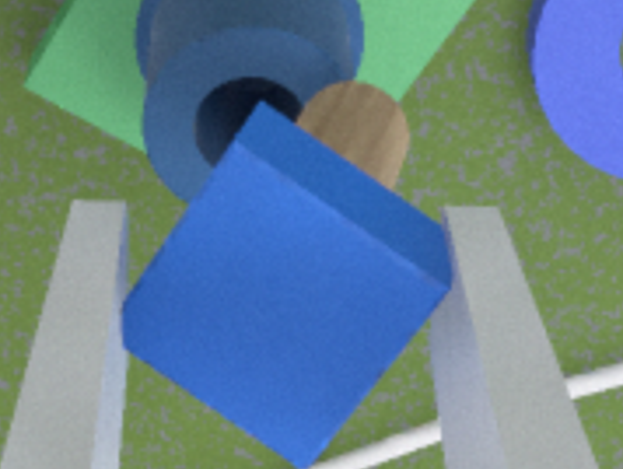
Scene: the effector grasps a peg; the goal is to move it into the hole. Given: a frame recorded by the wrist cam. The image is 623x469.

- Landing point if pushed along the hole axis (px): (353, 126)
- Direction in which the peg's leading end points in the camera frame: [0.22, -0.38, 0.90]
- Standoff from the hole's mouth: 1.6 mm
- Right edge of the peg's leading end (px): (400, 131)
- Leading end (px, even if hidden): (354, 132)
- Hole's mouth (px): (250, 129)
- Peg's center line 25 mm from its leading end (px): (321, 202)
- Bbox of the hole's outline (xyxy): [193, 76, 307, 179]
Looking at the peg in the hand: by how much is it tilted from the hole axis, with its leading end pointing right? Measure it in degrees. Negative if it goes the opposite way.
10
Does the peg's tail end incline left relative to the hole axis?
Yes
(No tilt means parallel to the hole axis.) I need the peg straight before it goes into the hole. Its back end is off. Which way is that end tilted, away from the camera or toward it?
Toward the camera.
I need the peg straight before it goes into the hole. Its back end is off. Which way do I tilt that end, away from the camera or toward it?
Away from the camera.
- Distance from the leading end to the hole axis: 11.8 mm
